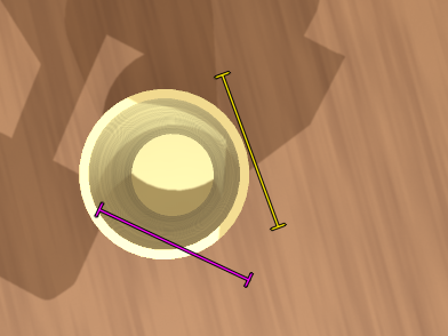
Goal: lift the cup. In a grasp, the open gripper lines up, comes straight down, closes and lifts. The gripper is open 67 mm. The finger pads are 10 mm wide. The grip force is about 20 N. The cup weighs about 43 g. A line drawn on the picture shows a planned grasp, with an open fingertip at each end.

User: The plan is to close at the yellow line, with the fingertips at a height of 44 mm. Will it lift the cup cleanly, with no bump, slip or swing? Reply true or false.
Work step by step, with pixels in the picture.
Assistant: Open fingertips: (222, 74) and (278, 226)
Way in: clear.
The fingers overlap it by 30 mm from their tips.
They only catch its edge, so the first finger pushes it aside.
Answer: false
